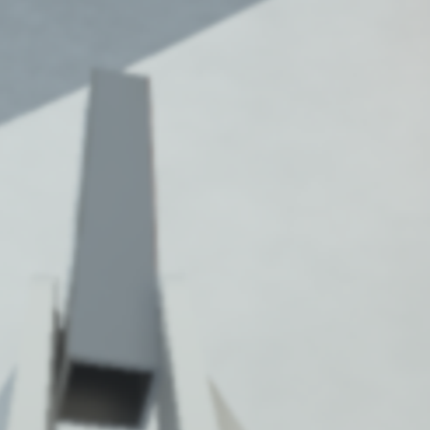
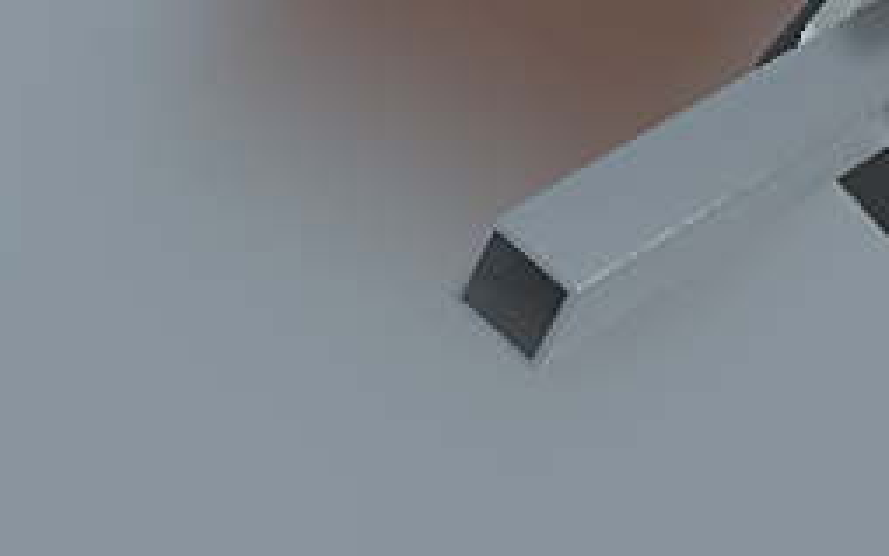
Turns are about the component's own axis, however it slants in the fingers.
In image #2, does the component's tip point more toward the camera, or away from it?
toward

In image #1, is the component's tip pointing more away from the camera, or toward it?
away

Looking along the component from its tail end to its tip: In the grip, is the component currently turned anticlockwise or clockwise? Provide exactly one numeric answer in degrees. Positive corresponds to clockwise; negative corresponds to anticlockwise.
9
